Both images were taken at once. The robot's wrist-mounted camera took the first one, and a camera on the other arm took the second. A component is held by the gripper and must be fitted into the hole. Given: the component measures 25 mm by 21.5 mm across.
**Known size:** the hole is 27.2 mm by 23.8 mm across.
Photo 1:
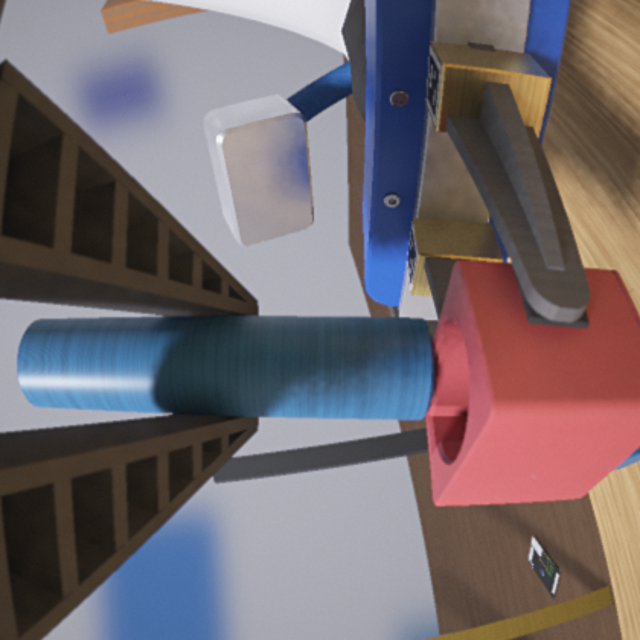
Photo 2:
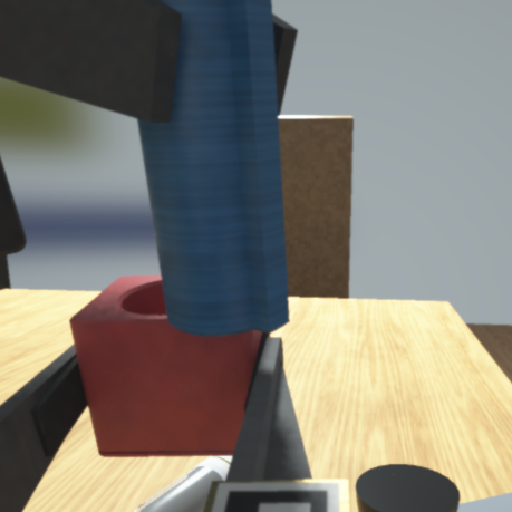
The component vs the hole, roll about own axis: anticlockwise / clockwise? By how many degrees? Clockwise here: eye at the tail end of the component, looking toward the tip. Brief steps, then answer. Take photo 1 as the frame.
Across its tip, its midline runs from (423, 415) to (424, 322)
Matched to the hole, that would run from (429, 409) to (419, 332)
So it's rolled about 35° clockwise
Answer: clockwise, 35 deg
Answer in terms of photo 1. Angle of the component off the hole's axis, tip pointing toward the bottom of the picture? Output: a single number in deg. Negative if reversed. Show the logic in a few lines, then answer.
Tip at (424, 368)
50 mm back along its center line: (191, 365)
If it were straight, that would be at (191, 367)
The difference has a component of 1.8 px toward the top of the picture
At about 4.6 px/mm, that's 1.8 / 4.6 = 0.4 mm
Its tail end leans asin(0.4 / 50) = 0° that way
Answer: 0
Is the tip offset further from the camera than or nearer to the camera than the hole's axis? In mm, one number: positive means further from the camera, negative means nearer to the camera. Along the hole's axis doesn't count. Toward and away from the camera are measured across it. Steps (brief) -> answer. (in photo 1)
Photo 1: tip at (424, 368), hole at (448, 392)
Photo 2: tip at (224, 315), hole at (177, 294)
Let g be the gap along the axis, d the offset away from photo 1's camera, and s the offset downward in photo 1
s ≈ -4.4 mm
In photo 1 it looks 5.1 mm out along the axis: 0.97 g + 0.26 d + 0.01 s = 5.1
In photo 2 it looks 8.4 mm across the axis (right is positive): 0.63 d + 0.78 s = 8.4
Solving: g = 0.3 mm, d = 18.8 mm
Answer: 18.8
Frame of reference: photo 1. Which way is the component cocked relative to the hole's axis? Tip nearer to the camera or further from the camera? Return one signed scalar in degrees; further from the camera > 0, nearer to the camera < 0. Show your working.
If it were straight, the component would be seen about 78° from end-on
It's seen about 78° from end-on
Its tail end leans 78 - 78 = 0°
Answer: 0
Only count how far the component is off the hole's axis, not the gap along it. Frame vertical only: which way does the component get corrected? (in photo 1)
Toward the bottom
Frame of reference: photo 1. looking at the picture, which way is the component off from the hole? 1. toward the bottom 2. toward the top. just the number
2
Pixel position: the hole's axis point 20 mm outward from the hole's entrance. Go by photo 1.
(335, 391)
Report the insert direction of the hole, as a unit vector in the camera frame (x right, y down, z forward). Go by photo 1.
[0.98, 0.01, -0.18]
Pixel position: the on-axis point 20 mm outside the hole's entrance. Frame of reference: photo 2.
(164, 202)
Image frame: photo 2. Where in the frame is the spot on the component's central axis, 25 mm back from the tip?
(210, 185)
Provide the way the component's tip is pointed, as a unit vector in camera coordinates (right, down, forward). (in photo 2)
[0.03, 0.92, 0.39]
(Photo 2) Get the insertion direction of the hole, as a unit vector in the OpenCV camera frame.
[0.03, 0.92, 0.38]
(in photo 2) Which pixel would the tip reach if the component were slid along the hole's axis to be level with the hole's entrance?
(224, 316)
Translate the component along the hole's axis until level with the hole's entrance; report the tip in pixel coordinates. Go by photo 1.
(425, 368)
